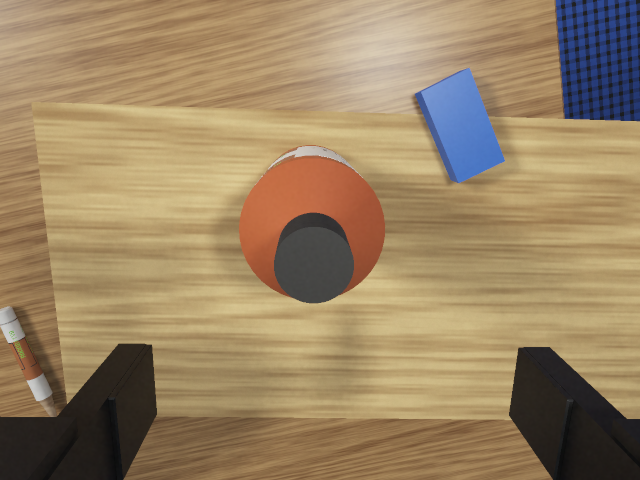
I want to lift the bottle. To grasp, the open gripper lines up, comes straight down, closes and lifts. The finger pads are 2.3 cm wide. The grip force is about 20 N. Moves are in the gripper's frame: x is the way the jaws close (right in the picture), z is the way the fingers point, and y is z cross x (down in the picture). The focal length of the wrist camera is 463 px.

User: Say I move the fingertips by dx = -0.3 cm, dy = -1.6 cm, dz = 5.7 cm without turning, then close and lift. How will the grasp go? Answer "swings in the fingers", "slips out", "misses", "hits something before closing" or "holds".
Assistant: holds
